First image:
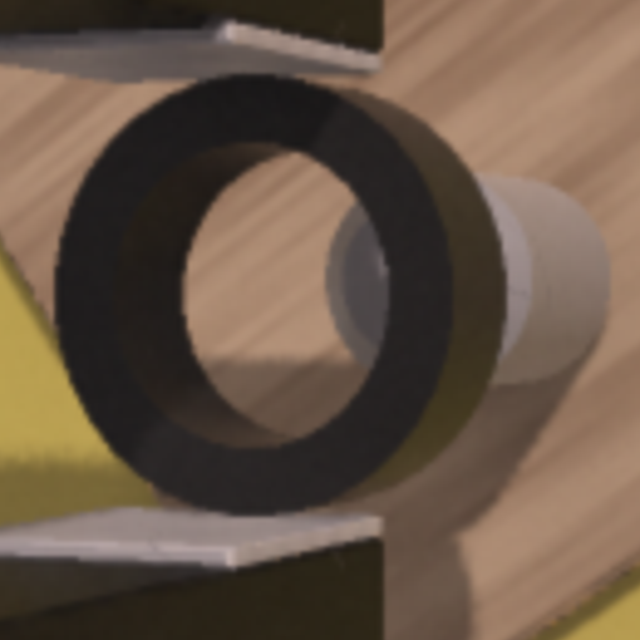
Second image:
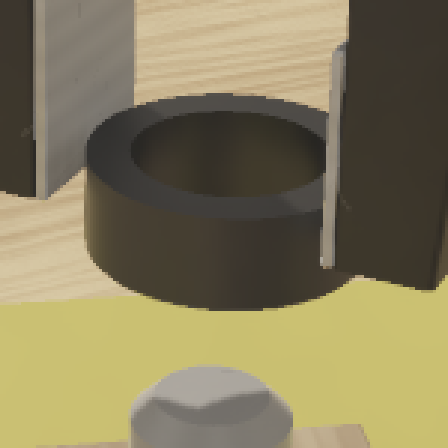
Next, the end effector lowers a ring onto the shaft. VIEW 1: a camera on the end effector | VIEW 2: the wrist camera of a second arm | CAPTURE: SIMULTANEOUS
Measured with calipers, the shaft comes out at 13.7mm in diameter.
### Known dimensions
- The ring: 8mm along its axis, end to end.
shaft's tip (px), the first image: [415, 279]
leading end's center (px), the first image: [313, 294]
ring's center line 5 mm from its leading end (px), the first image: [273, 295]
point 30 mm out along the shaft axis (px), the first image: [179, 277]
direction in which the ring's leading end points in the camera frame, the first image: [0.33, -0.01, 0.94]
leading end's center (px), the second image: [227, 242]
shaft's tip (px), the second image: [212, 395]
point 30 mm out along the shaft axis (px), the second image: [223, 62]
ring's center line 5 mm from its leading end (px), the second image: [229, 186]
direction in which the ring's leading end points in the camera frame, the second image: [-0.03, 0.89, 0.45]
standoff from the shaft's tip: 14.5 mm
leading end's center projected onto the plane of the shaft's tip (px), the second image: [221, 398]
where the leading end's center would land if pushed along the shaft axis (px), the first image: [414, 294]

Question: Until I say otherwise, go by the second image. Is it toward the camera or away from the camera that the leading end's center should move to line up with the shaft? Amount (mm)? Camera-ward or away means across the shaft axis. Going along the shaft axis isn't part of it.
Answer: away, 0.4 mm
